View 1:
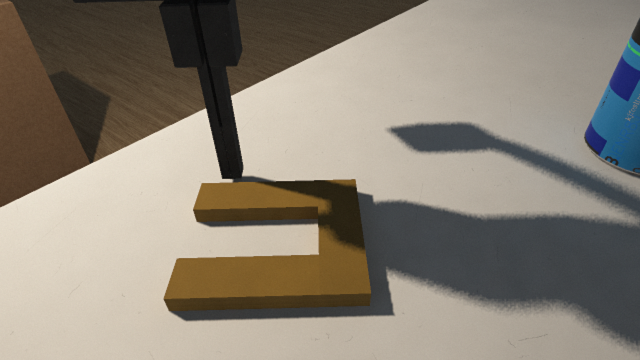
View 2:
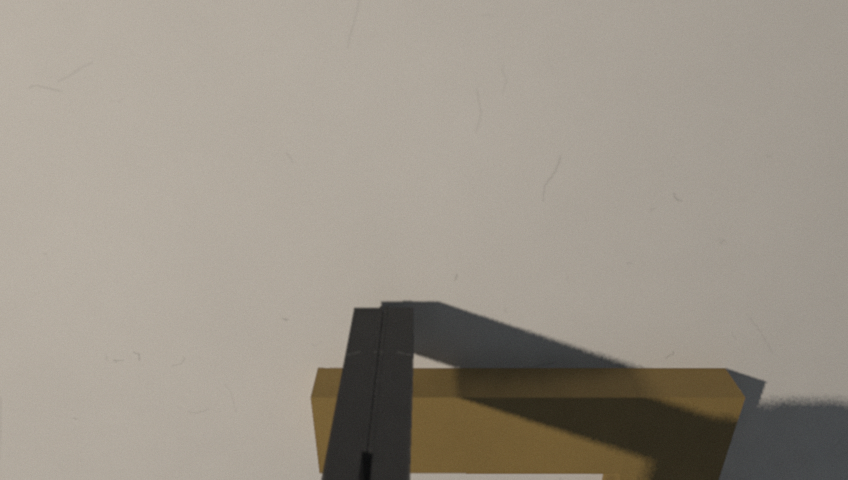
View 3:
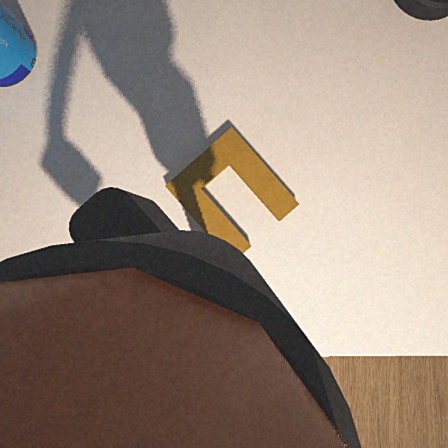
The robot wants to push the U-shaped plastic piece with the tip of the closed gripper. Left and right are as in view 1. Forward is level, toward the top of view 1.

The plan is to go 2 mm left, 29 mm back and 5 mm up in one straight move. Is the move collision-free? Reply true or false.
false
